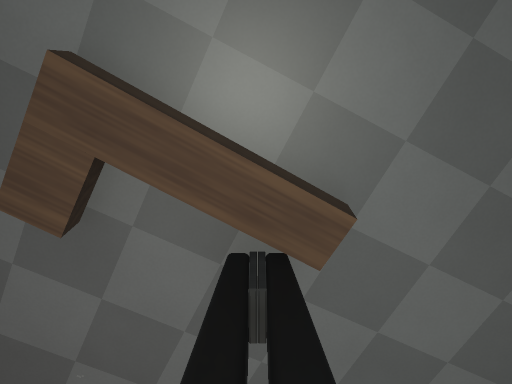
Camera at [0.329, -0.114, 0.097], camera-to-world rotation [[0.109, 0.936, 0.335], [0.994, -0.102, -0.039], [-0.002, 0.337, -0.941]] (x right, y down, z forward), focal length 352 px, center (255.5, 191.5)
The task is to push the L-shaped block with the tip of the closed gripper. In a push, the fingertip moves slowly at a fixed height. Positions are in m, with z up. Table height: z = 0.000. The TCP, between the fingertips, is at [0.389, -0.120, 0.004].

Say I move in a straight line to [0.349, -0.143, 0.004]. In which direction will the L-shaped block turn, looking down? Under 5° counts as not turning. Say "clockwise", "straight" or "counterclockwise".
counterclockwise

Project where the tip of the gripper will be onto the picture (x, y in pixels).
[159, 156]

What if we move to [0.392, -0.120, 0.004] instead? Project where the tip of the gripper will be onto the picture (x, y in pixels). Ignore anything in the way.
[258, 283]

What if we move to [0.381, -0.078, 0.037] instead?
[456, 312]

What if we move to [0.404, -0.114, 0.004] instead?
[282, 314]
